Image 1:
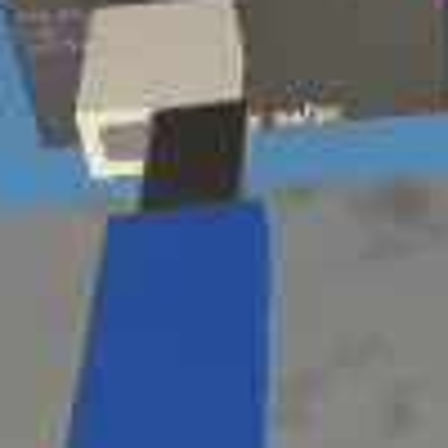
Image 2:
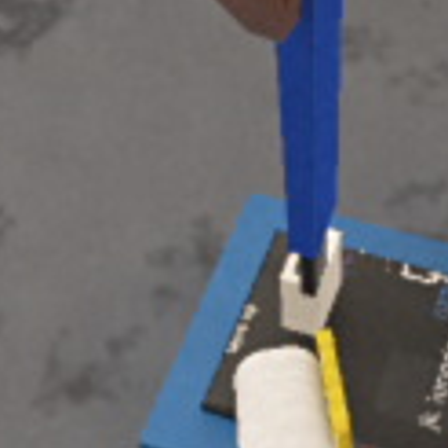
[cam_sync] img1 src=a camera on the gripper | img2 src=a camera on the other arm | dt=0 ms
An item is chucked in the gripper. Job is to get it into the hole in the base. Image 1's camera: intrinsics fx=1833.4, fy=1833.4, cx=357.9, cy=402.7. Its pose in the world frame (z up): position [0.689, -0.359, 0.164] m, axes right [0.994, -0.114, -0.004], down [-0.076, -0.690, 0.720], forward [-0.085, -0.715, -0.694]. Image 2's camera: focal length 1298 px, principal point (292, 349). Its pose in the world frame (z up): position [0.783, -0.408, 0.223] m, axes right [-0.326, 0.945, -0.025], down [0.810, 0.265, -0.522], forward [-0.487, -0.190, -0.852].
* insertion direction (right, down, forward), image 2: [0.02, 0.52, 0.85]
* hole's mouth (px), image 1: (156, 139)
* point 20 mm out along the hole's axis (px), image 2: (309, 180)
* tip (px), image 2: (314, 277)
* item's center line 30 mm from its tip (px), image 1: (174, 374)
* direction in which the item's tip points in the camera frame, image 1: [0.00, -0.72, 0.69]
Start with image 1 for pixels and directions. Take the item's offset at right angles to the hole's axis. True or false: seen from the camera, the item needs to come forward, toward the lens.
False
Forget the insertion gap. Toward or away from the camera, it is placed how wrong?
Too much toward the camera
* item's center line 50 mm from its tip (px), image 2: (310, 67)
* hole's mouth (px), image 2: (311, 255)
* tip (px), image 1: (201, 117)
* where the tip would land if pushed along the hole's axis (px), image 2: (314, 277)
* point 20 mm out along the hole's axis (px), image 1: (135, 302)
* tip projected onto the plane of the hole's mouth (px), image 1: (201, 116)
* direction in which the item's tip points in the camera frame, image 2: [0.02, 0.52, 0.85]
